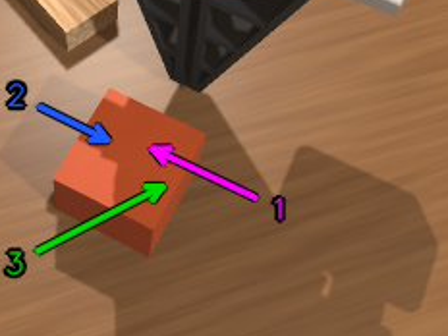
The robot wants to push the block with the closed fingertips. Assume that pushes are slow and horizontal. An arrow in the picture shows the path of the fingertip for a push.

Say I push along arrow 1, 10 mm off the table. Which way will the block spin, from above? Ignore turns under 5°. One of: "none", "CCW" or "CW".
CCW
